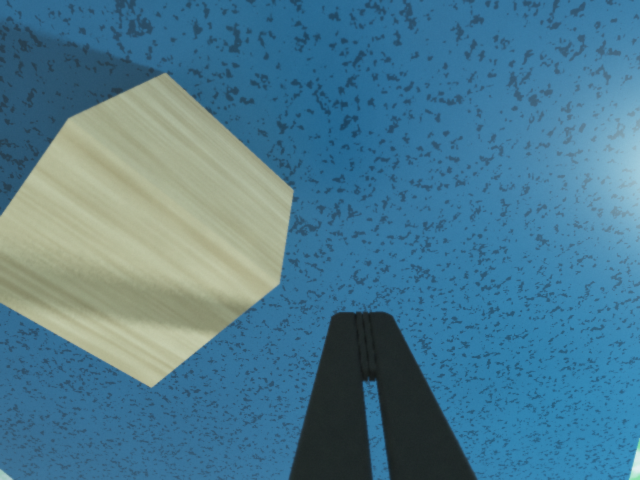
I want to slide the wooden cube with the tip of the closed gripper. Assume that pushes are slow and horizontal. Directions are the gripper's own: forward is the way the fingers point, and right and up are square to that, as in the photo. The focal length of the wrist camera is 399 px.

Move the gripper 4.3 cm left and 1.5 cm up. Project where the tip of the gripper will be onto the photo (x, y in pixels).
[198, 275]

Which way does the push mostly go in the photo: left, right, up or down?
left

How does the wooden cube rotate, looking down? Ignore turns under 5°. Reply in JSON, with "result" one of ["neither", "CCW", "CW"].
{"result": "neither"}
